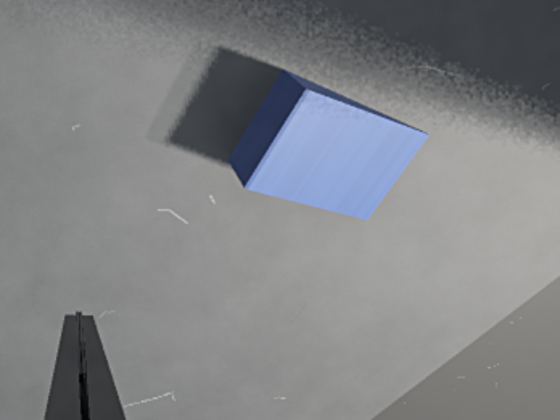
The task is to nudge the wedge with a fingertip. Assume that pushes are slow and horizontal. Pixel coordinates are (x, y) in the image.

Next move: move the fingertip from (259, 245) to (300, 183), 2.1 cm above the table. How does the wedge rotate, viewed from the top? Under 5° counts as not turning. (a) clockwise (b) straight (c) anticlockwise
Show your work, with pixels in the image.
In the image, it goes mostly up.
The center of mass is at (314, 146). Projected to the push's height, it's at (320, 153).
The push's line passes through the center of mass.
Pushing up, through the center of mass, slides it with almost no turn.
Answer: b
